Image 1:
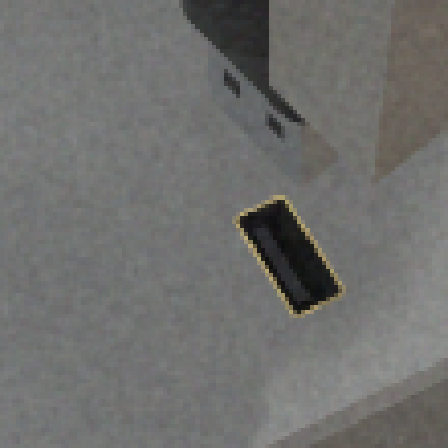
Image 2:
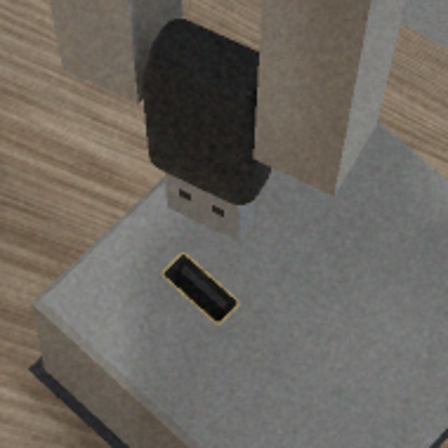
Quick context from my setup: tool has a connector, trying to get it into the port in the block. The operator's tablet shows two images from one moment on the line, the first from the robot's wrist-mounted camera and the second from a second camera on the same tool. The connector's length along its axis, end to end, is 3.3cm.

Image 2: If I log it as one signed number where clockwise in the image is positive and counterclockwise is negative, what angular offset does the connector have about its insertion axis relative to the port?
-13°
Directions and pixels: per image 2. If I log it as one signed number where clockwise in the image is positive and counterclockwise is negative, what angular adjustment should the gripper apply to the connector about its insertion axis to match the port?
13°
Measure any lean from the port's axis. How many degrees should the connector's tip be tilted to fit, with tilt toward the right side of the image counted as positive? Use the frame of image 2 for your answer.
-6°
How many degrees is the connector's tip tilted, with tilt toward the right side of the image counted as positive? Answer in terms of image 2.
6°
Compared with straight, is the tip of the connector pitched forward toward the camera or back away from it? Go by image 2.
The tip is pitched forward toward the camera.
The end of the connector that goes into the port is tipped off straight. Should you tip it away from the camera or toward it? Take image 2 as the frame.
away
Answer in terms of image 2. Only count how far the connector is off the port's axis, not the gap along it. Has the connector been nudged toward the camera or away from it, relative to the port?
Away from it
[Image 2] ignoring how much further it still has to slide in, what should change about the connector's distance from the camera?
make it closer
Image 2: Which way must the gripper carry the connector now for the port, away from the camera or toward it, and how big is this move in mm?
Toward the camera, 2 mm.
